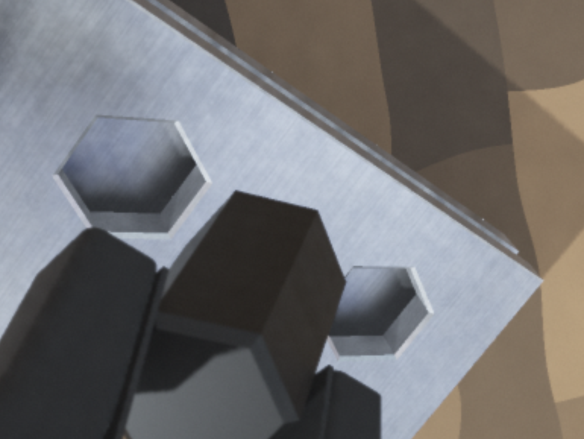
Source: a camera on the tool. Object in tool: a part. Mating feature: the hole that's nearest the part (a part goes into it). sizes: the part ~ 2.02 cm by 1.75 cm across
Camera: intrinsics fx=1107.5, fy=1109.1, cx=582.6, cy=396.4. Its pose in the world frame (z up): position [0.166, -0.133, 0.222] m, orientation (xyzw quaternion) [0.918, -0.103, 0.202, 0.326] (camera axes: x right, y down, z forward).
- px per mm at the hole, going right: 7.0
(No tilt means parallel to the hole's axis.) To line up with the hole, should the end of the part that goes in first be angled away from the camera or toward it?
toward
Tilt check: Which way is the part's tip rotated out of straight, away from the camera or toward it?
The tip is rotated 13° away from the camera.
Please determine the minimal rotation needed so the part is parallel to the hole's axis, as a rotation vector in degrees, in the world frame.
[10, 22, 0]
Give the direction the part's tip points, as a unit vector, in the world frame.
[0.38, -0.18, -0.91]
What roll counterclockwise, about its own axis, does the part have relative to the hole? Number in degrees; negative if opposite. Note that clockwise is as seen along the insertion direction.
-2
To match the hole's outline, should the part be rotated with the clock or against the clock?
against
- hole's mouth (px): (135, 179)
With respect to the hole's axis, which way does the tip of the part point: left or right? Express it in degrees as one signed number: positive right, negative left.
21
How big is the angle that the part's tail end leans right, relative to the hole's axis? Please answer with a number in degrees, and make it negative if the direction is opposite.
-21
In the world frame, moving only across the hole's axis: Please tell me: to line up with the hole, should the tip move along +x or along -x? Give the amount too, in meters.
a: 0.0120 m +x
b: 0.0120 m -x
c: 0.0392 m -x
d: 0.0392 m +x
b
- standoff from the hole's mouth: 0.0377 m
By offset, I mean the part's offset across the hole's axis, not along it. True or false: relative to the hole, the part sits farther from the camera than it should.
False
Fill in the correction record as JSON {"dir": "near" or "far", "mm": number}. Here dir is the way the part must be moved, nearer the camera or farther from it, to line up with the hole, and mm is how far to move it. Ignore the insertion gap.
{"dir": "far", "mm": 1.7}
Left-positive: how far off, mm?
-12.2 mm
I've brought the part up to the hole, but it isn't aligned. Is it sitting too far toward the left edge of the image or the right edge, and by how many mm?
The right edge, 12.2 mm
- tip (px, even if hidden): (269, 260)
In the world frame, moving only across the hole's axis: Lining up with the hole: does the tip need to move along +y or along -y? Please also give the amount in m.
-y, 0.0027 m
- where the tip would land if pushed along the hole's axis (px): (210, 143)
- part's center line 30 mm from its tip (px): (212, 370)
